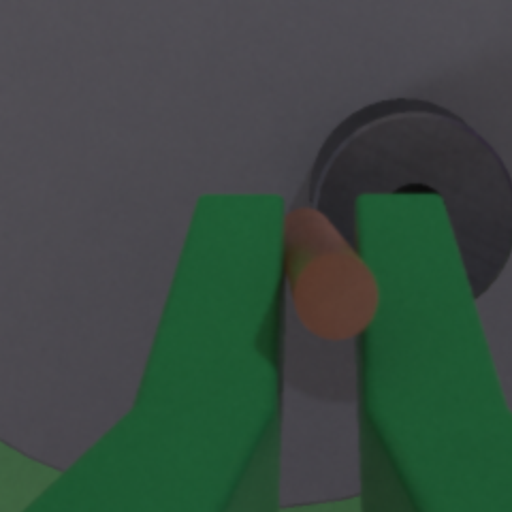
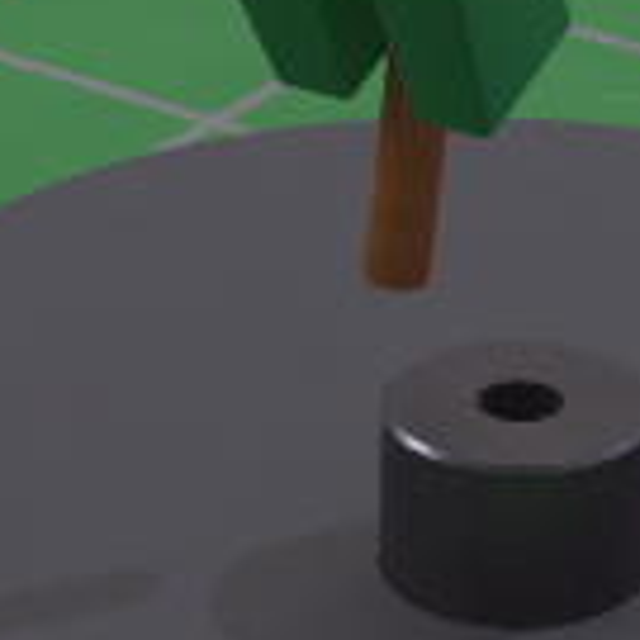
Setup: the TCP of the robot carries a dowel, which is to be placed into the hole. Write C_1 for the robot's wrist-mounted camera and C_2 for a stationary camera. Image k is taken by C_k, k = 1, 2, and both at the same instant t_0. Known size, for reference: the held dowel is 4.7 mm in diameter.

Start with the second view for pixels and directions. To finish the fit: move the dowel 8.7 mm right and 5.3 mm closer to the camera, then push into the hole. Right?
Not yet. Swing the dowel's tail end 5.2° left and 4.5° closer to the camera, pivoting on its tip. Then make that move, and push it straight in.
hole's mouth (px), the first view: (415, 216)
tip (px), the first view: (305, 236)
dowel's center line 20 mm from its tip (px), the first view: (318, 262)
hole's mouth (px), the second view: (519, 401)
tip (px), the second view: (395, 277)
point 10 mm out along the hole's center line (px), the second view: (523, 268)
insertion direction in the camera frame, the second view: [-0.05, 0.95, 0.32]
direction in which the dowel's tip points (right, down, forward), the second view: [-0.13, 0.96, 0.24]
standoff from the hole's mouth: 6.5 mm
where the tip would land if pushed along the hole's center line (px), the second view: (393, 363)
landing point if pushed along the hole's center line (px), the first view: (303, 221)
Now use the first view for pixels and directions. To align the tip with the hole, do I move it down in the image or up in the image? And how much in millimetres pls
0.4 mm up
